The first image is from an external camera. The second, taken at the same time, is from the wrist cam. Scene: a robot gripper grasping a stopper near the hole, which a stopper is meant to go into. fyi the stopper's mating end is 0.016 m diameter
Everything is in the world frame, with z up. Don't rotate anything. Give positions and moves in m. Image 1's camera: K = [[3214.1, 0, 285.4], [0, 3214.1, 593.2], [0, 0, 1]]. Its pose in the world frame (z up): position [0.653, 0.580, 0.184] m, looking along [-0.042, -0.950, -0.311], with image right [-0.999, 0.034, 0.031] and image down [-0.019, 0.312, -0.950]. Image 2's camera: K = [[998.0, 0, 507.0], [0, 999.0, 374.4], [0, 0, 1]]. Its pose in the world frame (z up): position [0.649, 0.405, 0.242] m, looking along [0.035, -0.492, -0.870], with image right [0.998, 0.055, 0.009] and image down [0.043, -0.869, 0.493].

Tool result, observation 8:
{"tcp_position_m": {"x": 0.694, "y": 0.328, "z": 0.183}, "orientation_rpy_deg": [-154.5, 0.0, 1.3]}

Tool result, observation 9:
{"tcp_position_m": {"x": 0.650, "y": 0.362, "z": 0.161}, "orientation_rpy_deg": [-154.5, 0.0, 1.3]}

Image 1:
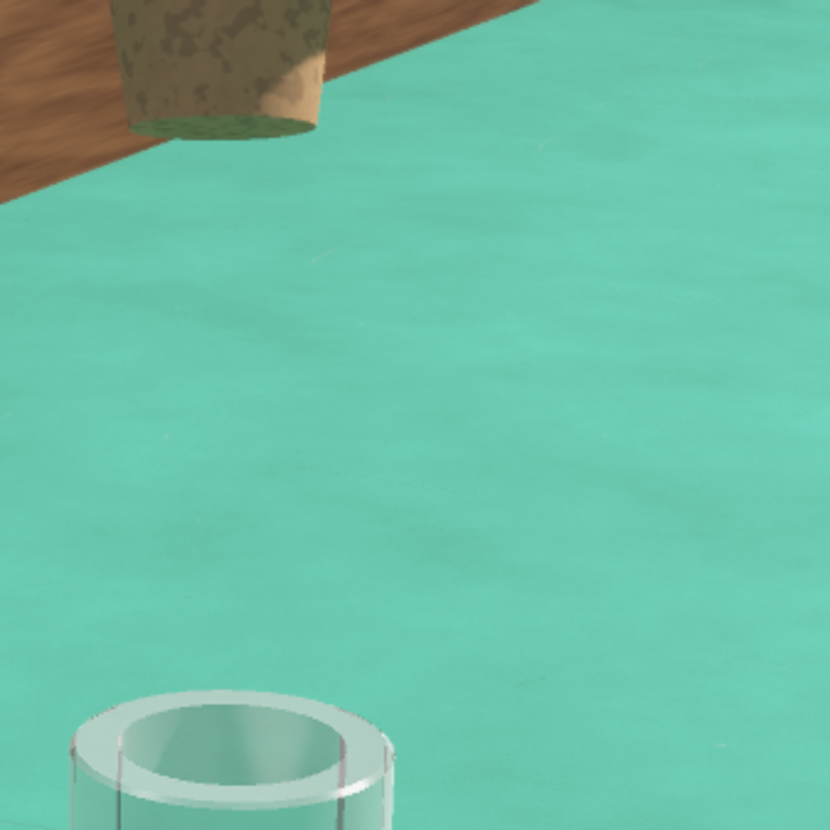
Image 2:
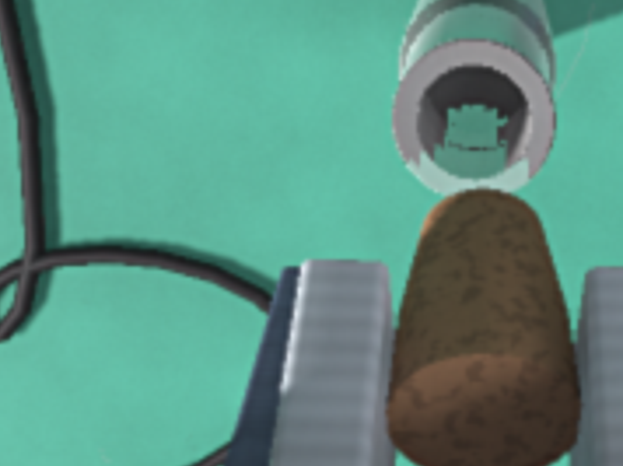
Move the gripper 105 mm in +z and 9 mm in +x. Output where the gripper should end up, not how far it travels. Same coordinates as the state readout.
{"x": 0.659, "y": 0.362, "z": 0.266}
